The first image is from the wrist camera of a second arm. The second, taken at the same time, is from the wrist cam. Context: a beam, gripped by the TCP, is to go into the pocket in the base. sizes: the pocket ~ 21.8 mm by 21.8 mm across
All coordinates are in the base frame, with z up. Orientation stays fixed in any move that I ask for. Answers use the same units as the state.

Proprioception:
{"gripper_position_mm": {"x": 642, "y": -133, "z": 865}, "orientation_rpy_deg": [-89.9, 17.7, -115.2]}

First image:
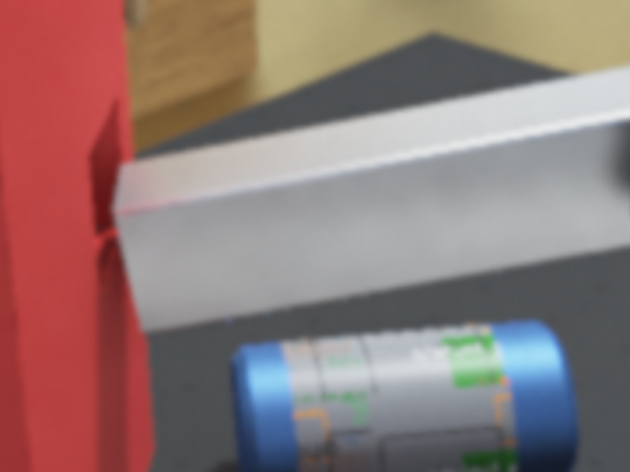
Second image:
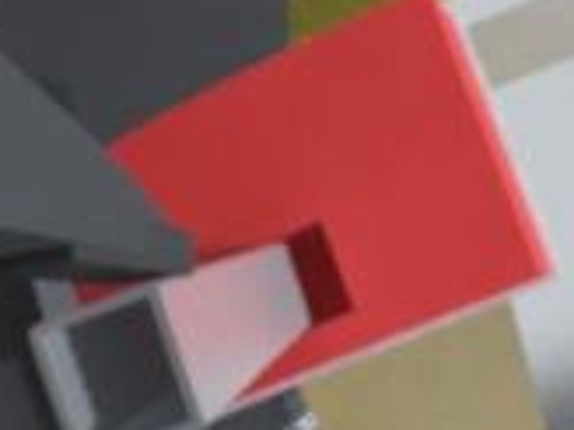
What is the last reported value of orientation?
[-89.9, 17.7, -115.2]
